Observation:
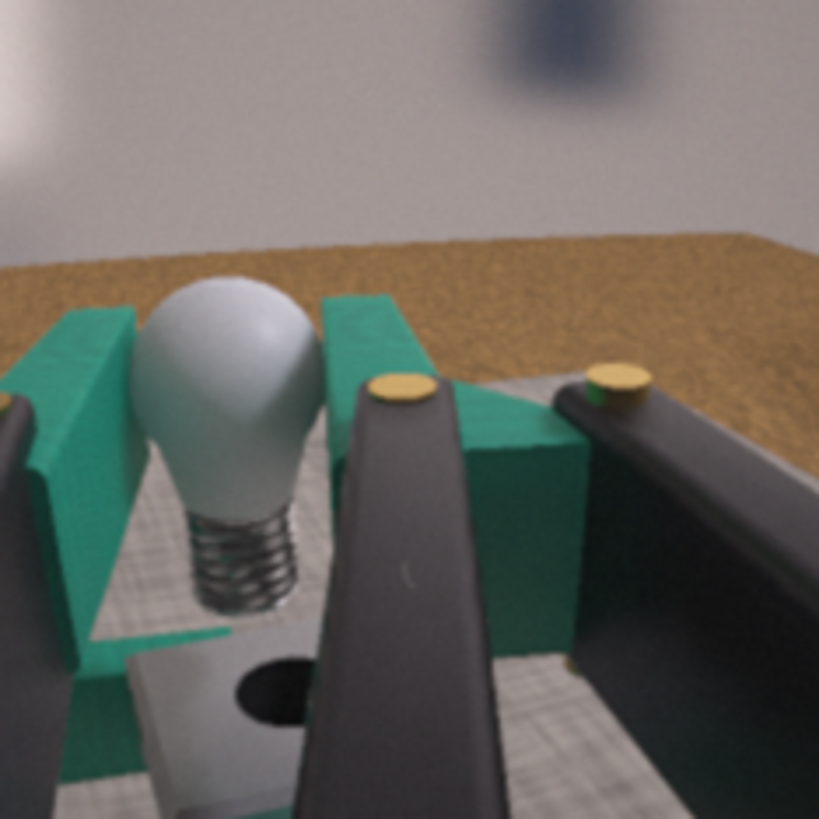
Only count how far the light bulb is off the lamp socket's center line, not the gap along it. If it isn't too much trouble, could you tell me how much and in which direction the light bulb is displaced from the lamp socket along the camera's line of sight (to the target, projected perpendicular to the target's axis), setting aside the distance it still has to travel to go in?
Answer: 3.8 mm away from the camera
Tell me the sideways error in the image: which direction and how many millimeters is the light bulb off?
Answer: Left, 4.3 mm
